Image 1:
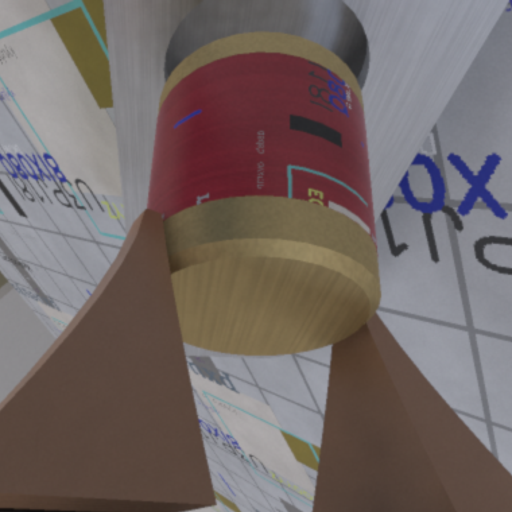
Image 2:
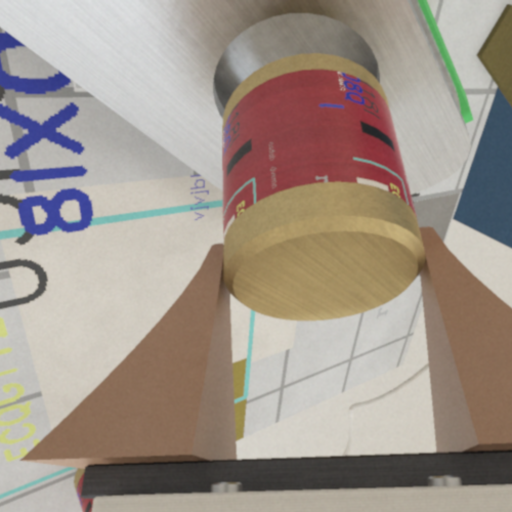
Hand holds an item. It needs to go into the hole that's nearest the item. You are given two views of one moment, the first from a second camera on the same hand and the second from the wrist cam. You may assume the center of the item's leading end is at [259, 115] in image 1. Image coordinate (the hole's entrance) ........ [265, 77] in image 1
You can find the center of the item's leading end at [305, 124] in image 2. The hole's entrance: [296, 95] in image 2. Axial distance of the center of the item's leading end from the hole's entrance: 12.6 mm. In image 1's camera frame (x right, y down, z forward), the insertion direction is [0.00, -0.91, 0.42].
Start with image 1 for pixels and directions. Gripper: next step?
Tilt the item's tail end 2° right, pivoting on its leading end. Move the item 1.8 mm right. Then push it straight in.
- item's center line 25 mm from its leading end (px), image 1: [258, 205]
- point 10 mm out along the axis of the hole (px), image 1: [267, 109]
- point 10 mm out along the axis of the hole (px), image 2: [298, 120]
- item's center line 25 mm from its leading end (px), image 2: [313, 196]
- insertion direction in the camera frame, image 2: [-0.04, -0.90, 0.43]
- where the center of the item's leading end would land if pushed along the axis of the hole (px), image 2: [302, 92]
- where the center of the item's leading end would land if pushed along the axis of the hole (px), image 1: [258, 75]
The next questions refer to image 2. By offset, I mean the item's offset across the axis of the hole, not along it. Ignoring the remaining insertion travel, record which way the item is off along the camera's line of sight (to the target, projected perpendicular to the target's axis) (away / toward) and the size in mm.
Toward, 0.7 mm
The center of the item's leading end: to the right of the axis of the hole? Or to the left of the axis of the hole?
right
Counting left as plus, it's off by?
-1.8 mm
